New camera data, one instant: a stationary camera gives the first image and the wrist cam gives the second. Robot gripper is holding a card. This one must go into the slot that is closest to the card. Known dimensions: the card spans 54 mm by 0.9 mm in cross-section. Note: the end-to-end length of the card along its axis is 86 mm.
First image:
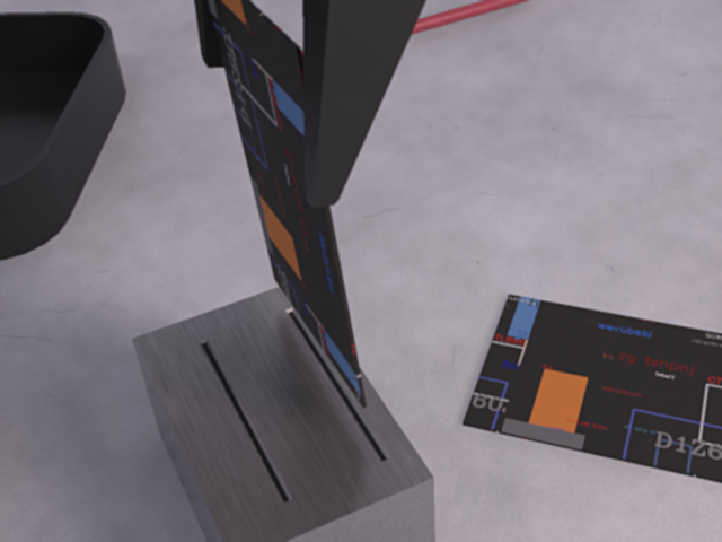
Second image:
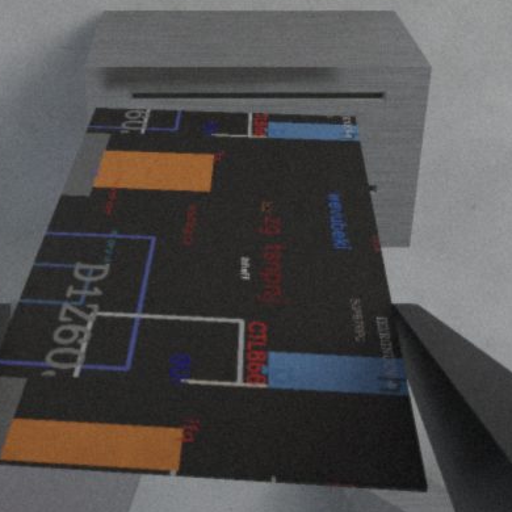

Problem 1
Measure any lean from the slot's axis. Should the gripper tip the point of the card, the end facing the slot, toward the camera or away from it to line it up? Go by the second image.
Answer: Away from it

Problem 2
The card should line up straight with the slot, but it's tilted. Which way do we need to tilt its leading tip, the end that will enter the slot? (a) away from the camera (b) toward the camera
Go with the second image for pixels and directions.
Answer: a

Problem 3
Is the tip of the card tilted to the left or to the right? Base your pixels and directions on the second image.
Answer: The tip is tilted to the right.

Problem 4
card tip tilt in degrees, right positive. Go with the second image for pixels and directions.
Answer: 5

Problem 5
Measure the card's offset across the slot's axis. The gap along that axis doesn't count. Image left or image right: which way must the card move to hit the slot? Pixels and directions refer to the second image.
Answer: Image right

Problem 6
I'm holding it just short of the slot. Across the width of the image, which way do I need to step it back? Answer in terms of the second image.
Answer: To the right.
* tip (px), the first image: [316, 338]
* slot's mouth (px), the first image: [333, 378]
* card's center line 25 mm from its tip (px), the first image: [299, 255]
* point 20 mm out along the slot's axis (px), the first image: [326, 317]
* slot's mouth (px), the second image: [257, 97]
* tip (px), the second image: [224, 113]
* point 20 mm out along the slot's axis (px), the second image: [263, 140]
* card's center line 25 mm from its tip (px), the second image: [217, 179]
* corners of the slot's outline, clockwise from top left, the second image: [136, 94], [378, 94], [378, 99], [136, 99]
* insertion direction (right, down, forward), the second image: [0.00, -0.40, 0.92]
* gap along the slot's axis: 7.2 mm
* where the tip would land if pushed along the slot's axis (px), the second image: [223, 98]
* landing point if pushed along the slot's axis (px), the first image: [319, 359]

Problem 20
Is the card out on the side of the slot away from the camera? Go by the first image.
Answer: Yes

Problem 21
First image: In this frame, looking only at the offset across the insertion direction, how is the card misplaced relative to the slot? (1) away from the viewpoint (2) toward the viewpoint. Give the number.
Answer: 1

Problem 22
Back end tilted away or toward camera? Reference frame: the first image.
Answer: away

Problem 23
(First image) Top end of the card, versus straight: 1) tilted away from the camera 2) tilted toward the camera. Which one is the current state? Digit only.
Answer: 1

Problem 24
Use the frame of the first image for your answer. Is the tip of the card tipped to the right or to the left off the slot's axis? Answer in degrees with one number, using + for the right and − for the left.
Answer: 4

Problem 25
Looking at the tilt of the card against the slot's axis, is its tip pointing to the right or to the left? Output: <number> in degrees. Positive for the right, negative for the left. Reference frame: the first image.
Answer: 4
